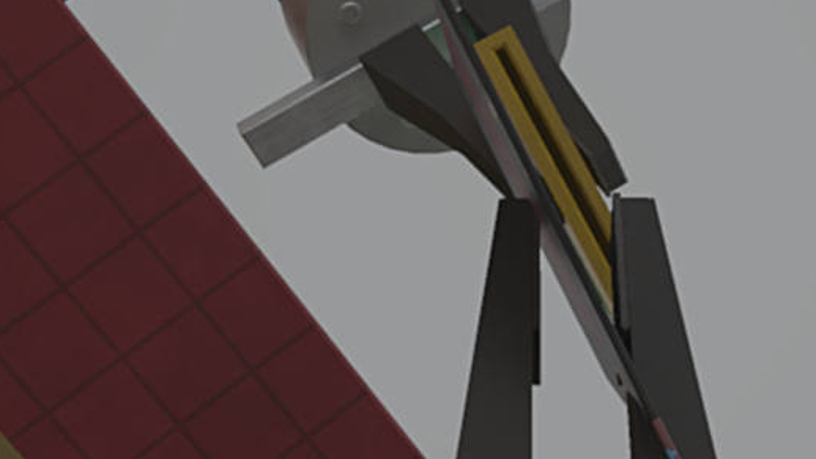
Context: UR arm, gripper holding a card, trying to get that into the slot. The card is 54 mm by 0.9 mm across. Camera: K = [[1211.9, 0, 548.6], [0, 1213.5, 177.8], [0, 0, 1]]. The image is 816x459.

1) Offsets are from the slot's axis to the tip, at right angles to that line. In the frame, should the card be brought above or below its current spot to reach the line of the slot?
Above

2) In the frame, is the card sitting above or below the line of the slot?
Below

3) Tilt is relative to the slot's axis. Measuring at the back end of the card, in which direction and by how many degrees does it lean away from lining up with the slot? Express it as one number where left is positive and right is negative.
-2°

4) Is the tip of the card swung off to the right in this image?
No.
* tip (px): [533, 227]
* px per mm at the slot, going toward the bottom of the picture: 5.9
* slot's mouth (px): [575, 191]

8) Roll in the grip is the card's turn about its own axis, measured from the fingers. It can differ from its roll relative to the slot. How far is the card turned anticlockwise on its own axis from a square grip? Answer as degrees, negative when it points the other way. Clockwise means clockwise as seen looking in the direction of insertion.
+26
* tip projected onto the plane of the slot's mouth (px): [533, 227]
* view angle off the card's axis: 1 degree
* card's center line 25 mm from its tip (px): [538, 226]
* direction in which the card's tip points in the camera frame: [-0.04, 0.05, 1.00]

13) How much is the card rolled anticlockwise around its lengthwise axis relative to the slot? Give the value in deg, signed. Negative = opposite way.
-1
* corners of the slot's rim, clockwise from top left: [495, 53], [505, 48], [656, 330], [646, 336]

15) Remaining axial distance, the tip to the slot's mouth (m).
Can't tell exactly when looking along the axis: probably 0.0000 to 0.0170 m. A side view would settle it.
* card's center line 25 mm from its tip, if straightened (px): [533, 225]
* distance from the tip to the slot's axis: 0.0093 m
